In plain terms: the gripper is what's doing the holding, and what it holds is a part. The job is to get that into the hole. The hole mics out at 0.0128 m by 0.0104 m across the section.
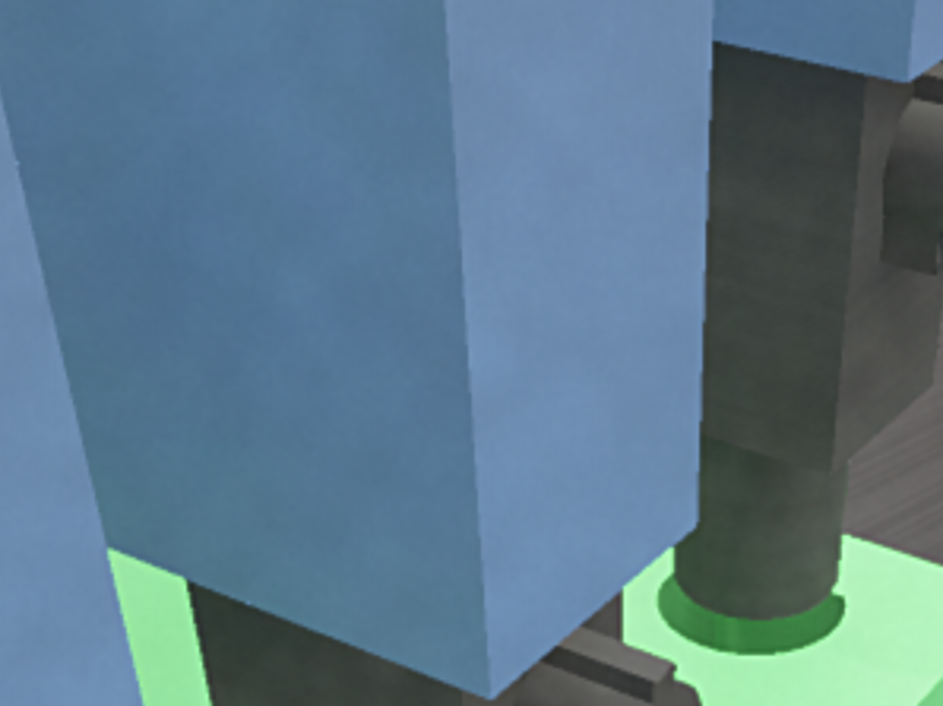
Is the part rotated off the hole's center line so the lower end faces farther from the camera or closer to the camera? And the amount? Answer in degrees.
0 degrees
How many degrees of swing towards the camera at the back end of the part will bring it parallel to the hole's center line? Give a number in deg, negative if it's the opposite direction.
0
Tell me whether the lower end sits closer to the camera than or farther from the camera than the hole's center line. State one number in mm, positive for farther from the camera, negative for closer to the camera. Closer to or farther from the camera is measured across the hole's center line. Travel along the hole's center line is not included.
+0.4
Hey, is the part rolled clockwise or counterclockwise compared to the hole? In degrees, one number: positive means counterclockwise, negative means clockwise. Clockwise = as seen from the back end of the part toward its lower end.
0
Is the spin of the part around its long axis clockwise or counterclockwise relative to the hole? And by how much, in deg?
0 degrees
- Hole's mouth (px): (751, 601)
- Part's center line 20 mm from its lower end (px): (773, 276)
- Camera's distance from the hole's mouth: 12.7 cm
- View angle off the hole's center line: 58 degrees
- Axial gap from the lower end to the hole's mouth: 1.7 mm
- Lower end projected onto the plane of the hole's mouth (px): (754, 598)
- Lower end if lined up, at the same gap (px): (752, 579)
